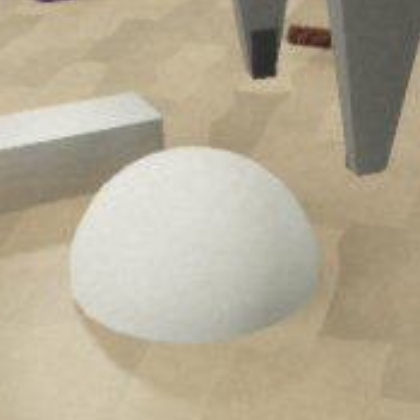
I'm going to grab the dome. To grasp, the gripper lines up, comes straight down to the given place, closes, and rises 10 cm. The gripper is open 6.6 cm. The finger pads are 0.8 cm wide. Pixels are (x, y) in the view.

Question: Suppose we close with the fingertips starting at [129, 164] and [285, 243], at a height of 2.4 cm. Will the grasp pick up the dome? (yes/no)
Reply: no
